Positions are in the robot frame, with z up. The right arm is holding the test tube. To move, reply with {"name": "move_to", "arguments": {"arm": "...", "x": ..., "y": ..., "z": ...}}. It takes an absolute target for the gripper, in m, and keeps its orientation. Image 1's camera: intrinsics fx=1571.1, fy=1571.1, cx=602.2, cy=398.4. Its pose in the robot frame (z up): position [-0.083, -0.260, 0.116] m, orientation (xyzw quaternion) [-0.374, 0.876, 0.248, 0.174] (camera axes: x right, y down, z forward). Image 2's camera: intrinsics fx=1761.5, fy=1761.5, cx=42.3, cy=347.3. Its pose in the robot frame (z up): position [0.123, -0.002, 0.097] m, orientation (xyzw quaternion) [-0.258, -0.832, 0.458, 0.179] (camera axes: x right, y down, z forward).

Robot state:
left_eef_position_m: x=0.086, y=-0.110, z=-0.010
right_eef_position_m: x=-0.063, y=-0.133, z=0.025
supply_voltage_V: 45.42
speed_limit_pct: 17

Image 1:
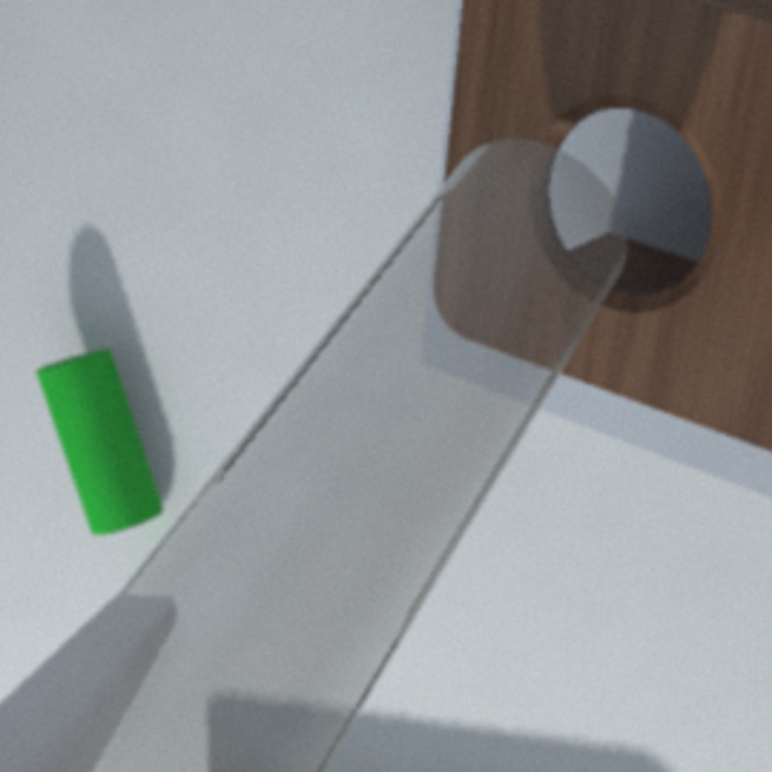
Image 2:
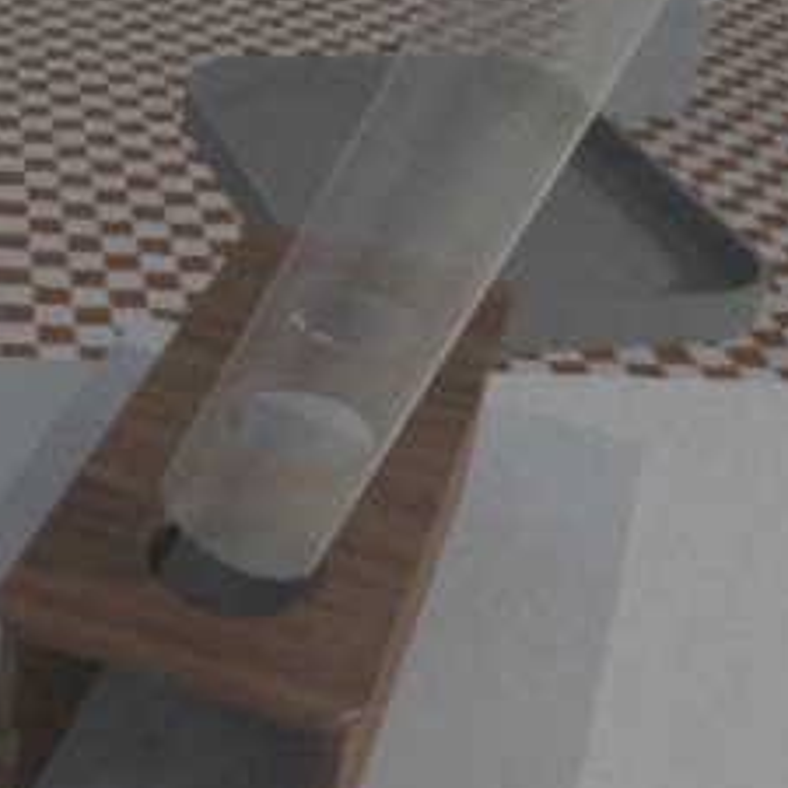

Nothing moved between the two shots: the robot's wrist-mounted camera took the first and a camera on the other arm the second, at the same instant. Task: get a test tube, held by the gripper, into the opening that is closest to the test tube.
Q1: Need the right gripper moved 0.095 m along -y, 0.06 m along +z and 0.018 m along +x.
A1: {"name": "move_to", "arguments": {"arm": "right", "x": -0.045, "y": -0.228, "z": 0.085}}
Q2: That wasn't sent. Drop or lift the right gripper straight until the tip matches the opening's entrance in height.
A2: {"name": "move_to", "arguments": {"arm": "right", "x": -0.063, "y": -0.133, "z": 0.014}}
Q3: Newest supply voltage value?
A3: 45.42 V
